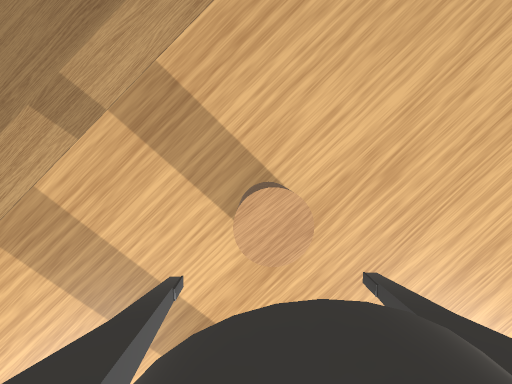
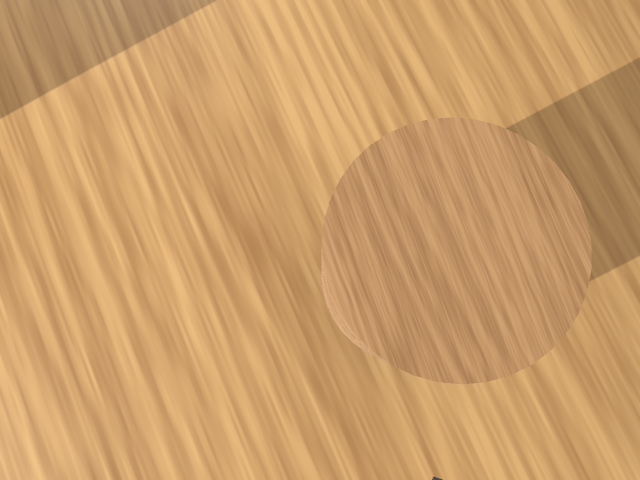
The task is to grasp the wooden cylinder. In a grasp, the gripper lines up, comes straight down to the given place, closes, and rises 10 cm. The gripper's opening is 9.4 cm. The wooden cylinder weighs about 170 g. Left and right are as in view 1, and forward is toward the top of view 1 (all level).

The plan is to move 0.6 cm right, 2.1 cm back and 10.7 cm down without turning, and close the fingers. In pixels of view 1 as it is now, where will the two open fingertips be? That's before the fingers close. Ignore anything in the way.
(221, 253) and (320, 251)

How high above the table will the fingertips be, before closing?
5.4 cm

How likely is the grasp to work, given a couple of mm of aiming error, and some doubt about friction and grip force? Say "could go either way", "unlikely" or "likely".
unlikely

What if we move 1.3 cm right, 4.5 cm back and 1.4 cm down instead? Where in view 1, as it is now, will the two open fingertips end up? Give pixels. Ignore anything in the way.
(213, 342) and (370, 339)

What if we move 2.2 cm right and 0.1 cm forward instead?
(225, 278) and (403, 275)

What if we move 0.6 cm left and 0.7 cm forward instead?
(171, 268) and (351, 264)

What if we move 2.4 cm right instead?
(229, 280) and (407, 277)
